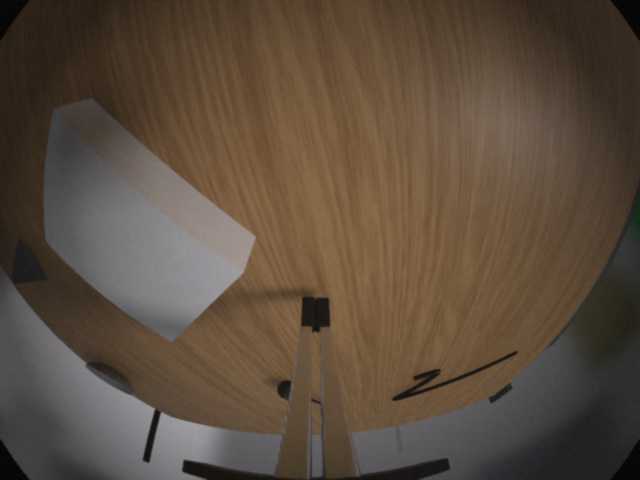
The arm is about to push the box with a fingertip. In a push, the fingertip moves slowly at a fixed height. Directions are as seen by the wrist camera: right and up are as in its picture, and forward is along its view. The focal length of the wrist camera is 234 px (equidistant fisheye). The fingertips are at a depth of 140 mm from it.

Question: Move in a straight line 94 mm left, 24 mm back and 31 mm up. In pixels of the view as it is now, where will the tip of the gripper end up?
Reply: (157, 249)

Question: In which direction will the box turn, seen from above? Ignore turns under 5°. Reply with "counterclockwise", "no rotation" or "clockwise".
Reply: no rotation
